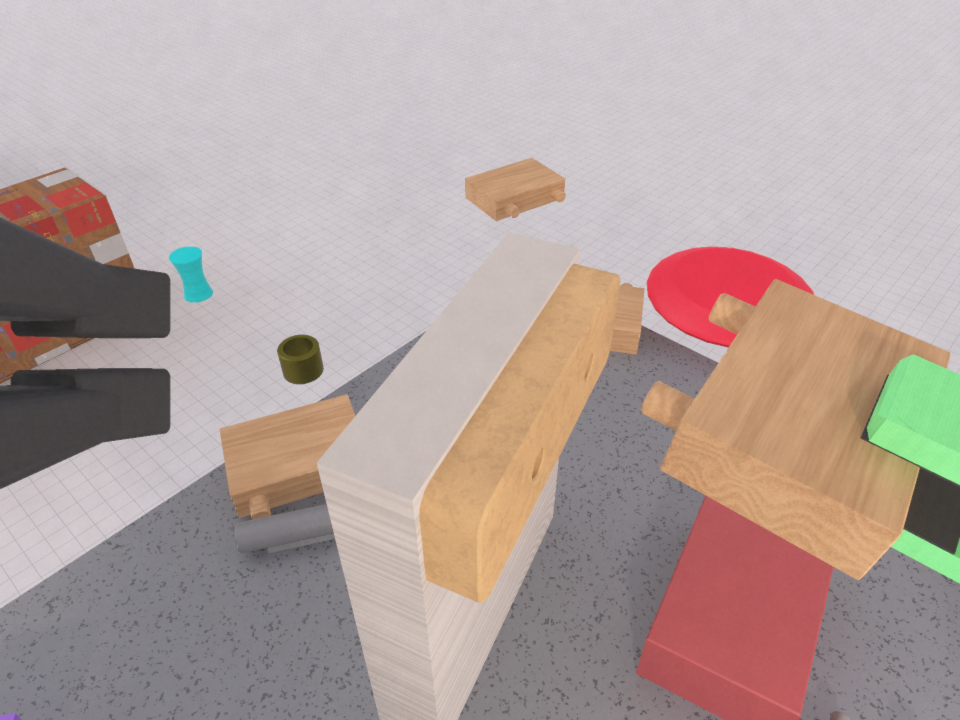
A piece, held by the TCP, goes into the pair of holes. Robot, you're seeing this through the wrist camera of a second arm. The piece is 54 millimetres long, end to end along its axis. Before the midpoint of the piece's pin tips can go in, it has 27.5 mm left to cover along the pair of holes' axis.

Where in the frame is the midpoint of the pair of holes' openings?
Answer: (566, 412)
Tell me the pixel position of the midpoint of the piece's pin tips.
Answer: (684, 347)
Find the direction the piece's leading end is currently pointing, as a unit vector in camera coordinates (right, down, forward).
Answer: [-0.82, -0.45, 0.36]
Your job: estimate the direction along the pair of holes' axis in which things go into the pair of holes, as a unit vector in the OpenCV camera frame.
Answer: [-0.91, -0.27, 0.32]
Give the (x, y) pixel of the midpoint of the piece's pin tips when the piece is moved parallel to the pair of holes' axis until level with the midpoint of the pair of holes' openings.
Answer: (578, 319)
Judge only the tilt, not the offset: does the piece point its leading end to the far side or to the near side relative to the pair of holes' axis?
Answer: Far side
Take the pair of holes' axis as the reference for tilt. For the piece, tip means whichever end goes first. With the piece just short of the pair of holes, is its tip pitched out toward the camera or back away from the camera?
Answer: Back away from the camera
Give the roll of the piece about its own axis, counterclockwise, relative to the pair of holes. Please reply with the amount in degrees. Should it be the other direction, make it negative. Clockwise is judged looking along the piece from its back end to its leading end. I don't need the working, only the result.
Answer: -1
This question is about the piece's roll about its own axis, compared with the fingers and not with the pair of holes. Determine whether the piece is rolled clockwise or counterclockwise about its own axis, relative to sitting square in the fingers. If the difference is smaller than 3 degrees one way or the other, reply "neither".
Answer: Clockwise
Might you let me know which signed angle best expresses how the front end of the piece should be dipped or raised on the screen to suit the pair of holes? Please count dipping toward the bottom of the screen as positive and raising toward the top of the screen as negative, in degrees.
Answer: +11°
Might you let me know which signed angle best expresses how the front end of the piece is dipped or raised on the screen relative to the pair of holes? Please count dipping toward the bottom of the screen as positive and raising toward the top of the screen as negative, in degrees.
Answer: -11°
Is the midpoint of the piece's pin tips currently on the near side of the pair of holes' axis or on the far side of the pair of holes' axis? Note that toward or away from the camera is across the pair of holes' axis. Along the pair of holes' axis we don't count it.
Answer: Near side
